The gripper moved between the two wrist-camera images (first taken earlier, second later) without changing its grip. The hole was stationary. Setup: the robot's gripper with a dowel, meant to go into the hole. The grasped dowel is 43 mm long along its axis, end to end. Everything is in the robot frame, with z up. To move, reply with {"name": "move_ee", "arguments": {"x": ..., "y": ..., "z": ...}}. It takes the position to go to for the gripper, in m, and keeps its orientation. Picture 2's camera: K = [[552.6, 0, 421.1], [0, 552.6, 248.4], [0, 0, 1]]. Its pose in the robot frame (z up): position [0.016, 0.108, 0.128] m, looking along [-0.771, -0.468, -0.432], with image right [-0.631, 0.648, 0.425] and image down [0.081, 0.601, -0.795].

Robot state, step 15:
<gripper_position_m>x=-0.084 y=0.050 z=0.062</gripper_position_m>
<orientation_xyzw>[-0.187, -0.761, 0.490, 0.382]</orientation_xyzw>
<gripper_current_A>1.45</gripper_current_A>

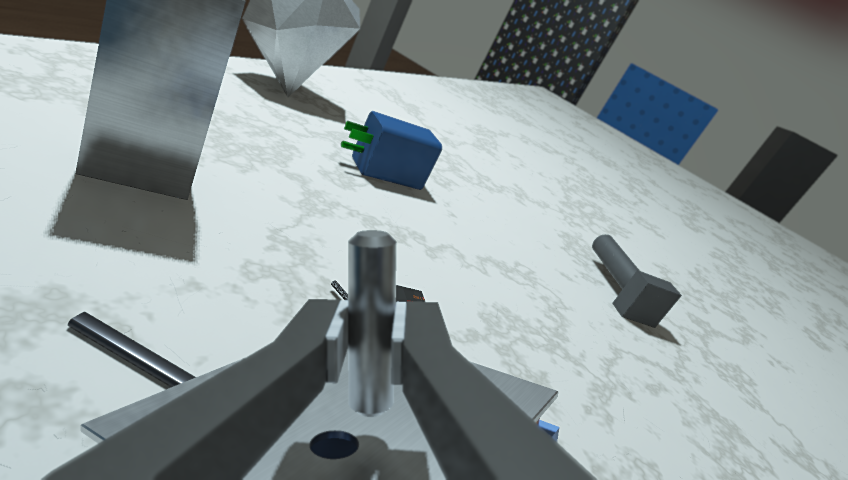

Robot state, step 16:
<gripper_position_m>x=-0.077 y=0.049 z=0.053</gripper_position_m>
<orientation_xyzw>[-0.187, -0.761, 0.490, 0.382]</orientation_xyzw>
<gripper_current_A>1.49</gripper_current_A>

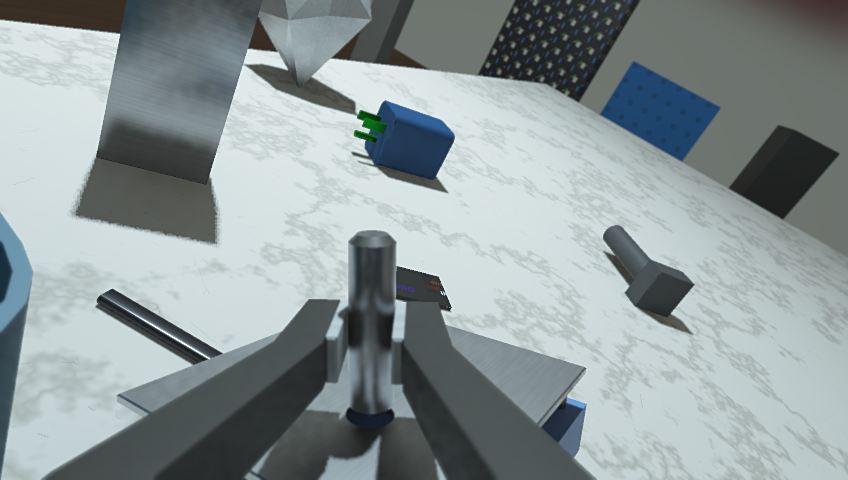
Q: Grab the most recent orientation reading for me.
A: [-0.187, -0.761, 0.490, 0.382]
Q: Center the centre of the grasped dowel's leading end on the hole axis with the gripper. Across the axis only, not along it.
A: {"name": "move_ee", "arguments": {"x": -0.077, "y": 0.049, "z": 0.053}}
